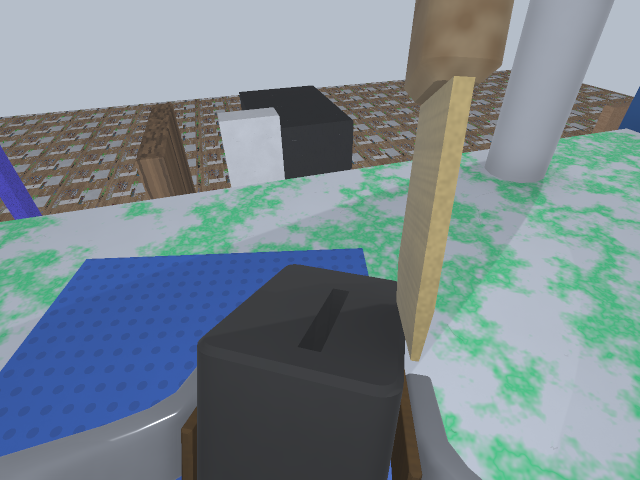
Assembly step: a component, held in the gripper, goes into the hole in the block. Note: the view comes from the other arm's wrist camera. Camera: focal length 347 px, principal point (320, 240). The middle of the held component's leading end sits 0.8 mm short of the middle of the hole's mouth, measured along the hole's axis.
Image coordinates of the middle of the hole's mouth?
(328, 314)

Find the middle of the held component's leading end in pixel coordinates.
(405, 325)

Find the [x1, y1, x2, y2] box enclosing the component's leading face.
[396, 300, 418, 361]

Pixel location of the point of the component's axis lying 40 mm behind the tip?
(446, 63)

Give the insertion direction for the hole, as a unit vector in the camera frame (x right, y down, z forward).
[-0.09, 0.96, 0.25]

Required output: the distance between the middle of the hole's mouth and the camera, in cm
6.2 cm

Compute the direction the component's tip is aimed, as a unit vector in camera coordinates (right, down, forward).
[-0.08, 0.97, 0.24]

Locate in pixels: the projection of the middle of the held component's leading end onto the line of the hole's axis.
(328, 309)

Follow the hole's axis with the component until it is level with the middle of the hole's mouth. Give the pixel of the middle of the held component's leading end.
(404, 330)

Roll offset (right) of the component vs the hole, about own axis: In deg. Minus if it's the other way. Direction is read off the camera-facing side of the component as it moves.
8

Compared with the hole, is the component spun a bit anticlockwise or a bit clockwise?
anticlockwise

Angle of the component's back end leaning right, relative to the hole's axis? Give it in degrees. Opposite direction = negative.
0

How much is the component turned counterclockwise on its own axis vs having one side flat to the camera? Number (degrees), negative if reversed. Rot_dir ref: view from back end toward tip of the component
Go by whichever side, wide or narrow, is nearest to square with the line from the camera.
11

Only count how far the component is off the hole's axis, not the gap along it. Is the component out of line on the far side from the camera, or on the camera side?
On the camera side, 1.2 mm.

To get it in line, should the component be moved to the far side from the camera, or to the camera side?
To the far side from the camera, 1.2 mm.

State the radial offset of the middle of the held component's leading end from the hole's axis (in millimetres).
13.3 mm
